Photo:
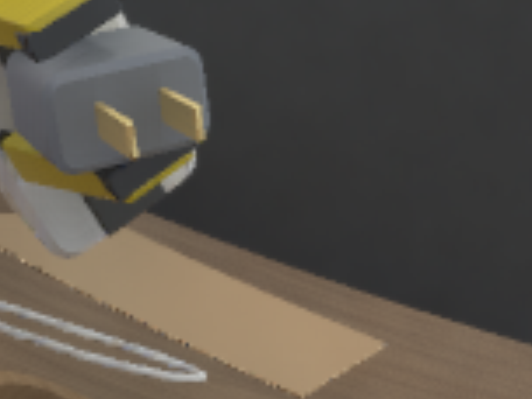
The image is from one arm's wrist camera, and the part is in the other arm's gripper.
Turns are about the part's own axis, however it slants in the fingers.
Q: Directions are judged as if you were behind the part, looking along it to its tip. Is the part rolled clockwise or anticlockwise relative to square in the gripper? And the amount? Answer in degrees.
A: 21.4° anticlockwise

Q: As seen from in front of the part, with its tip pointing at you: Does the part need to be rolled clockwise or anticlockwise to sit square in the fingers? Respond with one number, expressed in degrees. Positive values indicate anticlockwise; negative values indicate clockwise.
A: 21.4

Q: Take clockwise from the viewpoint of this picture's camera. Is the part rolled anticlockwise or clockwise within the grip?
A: clockwise

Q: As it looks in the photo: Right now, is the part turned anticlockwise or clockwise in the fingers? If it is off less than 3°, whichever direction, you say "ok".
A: clockwise
